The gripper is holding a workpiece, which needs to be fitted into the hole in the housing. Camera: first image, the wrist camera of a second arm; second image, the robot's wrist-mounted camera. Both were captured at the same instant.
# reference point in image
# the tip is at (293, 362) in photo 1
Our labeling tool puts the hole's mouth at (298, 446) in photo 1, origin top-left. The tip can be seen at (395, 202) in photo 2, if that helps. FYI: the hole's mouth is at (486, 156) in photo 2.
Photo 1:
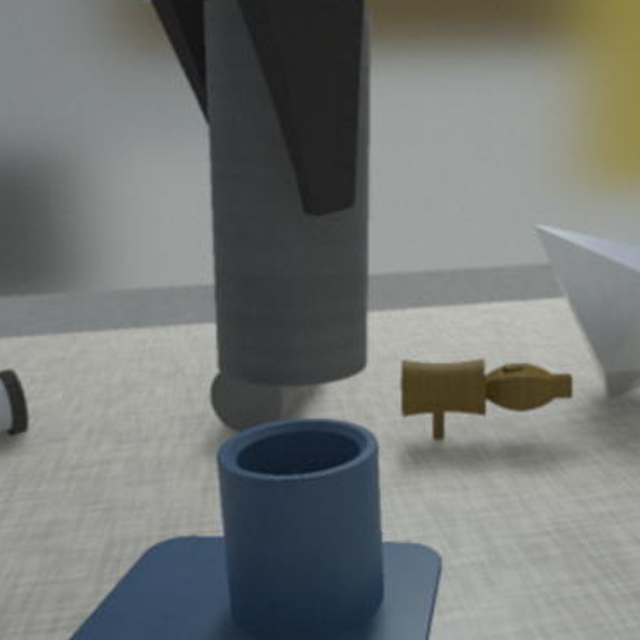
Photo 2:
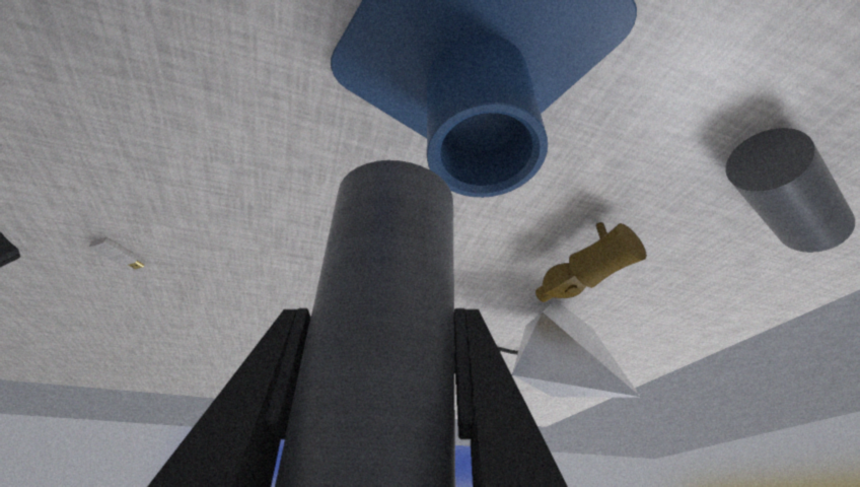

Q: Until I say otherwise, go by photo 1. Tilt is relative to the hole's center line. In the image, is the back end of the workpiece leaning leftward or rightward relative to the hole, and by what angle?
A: Rightward, 3°

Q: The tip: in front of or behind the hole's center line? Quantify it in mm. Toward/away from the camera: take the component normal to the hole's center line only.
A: 29.7 mm in front

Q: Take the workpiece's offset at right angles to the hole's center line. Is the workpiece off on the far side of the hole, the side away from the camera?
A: No

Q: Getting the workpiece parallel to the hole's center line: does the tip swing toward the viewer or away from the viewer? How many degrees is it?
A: 1° toward

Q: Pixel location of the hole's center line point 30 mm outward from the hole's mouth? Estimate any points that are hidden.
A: (290, 330)

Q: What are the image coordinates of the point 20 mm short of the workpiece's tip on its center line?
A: (292, 267)

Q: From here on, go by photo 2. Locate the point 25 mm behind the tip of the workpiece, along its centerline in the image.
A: (387, 285)

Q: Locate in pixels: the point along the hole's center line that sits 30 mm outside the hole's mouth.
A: (495, 225)

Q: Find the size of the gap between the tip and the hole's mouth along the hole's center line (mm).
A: 30.6

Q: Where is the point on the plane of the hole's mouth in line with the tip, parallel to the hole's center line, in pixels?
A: (401, 130)

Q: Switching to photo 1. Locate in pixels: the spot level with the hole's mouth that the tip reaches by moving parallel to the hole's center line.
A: (302, 498)
